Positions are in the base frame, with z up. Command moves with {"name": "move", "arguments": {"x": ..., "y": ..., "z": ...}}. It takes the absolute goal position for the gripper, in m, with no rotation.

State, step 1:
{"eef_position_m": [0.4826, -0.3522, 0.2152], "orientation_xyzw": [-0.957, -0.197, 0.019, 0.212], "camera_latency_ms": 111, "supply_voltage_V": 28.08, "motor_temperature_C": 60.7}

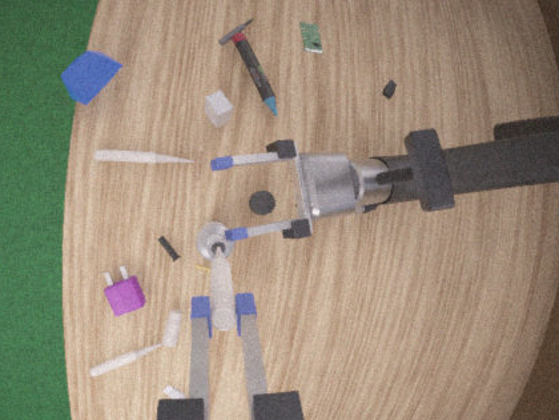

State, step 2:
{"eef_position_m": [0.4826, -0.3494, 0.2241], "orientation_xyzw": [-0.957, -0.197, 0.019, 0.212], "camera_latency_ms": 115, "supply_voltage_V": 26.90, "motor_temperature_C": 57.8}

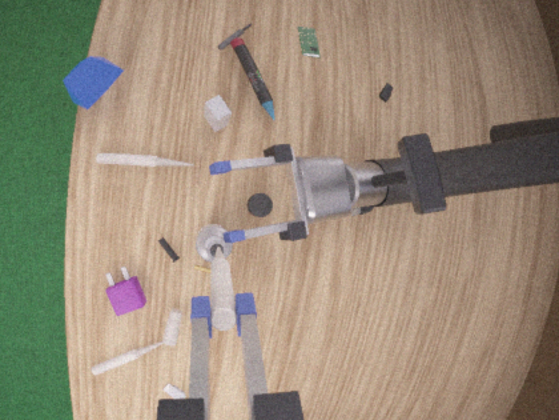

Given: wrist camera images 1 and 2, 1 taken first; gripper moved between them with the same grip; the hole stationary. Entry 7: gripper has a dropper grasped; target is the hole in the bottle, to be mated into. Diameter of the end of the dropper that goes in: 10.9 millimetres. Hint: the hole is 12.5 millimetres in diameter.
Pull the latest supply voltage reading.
26.90 V
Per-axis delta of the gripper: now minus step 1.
[0.0000, 0.0028, 0.0089]
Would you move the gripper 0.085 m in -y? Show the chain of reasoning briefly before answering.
Now at [0.4826, -0.3494, 0.2241]
Move by [0.0000, -0.0850, 0.0000]
x: 0.4826 + 0.0000 = 0.4826
y: -0.3494 - 0.0850 = -0.4344
z: 0.2241 + 0.0000 = 0.2241
=> {"name": "move", "arguments": {"x": 0.4826, "y": -0.4344, "z": 0.2241}}
